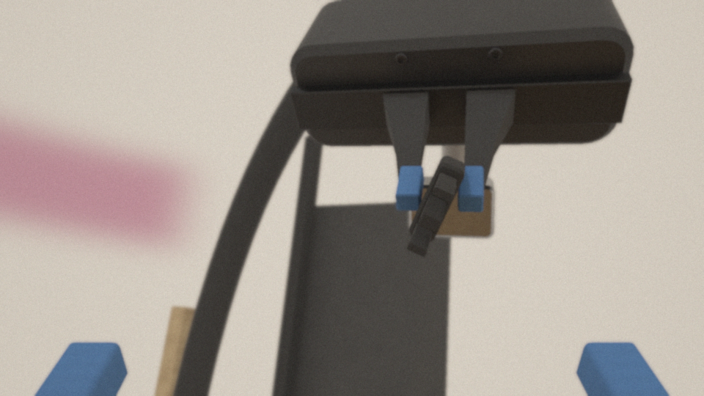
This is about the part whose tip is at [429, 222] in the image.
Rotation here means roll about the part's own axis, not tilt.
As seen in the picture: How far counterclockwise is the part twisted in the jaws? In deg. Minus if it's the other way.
-24

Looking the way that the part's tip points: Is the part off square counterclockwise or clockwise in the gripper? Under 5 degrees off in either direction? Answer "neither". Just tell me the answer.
Counterclockwise
